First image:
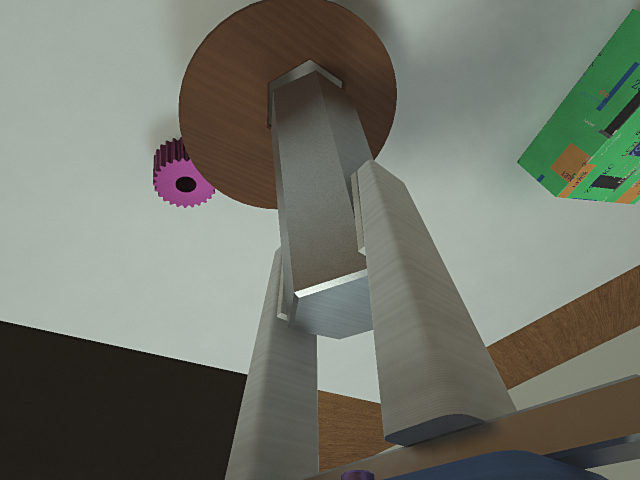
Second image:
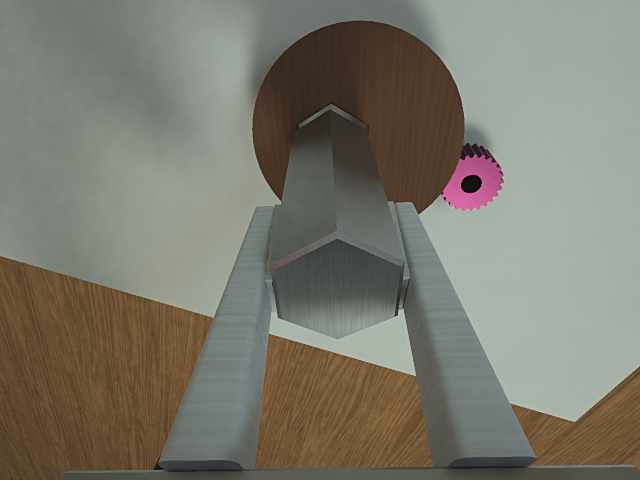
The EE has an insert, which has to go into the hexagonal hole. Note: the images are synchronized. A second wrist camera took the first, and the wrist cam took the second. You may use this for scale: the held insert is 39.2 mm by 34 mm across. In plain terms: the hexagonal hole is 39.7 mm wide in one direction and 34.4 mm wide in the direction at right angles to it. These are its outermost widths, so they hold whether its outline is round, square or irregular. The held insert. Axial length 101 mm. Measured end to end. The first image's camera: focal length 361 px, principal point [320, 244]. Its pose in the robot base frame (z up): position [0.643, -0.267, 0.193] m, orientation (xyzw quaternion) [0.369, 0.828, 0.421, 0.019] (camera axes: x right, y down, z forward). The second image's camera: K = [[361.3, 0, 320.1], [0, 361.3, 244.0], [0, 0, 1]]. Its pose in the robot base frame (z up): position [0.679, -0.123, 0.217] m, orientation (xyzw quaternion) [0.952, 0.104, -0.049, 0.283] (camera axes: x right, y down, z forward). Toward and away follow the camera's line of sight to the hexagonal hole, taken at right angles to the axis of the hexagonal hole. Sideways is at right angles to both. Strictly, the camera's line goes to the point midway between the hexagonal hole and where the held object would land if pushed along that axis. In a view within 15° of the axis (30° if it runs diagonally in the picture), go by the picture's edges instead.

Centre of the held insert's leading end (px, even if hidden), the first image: [309, 111]
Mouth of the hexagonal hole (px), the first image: [306, 105]
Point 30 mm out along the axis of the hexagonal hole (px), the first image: [324, 139]
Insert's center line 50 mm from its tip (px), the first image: [325, 187]
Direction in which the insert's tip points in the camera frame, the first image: [-0.13, -0.78, 0.61]
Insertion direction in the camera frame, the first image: [-0.28, -0.71, 0.64]
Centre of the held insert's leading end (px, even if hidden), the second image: [330, 149]
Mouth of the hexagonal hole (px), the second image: [332, 145]
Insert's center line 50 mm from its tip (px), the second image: [332, 199]
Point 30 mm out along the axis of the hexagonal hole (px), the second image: [323, 166]
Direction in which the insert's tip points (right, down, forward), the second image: [0.00, -0.59, 0.81]
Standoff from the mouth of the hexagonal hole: 6 mm
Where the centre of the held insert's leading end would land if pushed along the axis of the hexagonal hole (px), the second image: [332, 145]
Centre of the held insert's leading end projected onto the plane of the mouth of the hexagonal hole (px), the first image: [306, 105]
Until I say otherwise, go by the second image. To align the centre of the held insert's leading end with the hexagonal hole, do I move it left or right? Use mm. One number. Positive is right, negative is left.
0
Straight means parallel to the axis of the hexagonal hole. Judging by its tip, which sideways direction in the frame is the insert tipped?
Left
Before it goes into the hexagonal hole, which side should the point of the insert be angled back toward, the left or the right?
It should be angled back toward the right.
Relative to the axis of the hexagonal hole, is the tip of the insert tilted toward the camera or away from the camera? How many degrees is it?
Toward, 0.6°
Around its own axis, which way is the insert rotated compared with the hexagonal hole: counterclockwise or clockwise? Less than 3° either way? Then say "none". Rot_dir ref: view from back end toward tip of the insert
none
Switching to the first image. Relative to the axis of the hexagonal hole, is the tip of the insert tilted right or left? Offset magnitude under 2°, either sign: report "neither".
Right
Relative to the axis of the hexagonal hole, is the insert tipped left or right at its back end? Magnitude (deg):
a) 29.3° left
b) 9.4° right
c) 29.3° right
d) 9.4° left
d
